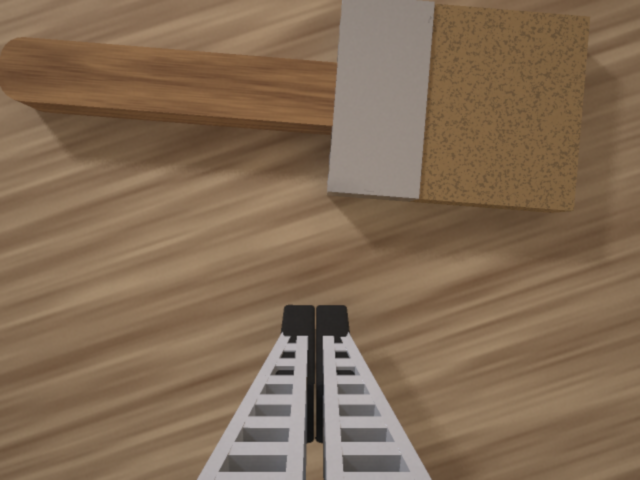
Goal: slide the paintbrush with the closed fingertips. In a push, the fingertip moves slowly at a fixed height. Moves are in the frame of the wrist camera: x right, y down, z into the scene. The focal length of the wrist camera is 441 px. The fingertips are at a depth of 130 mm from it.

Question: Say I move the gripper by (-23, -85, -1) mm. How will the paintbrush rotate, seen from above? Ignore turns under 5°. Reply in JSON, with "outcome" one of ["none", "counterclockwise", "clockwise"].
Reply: {"outcome": "clockwise"}

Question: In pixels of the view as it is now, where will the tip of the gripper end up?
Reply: (237, 42)

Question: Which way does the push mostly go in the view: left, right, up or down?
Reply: up

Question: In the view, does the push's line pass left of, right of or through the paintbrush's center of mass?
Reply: Left of it
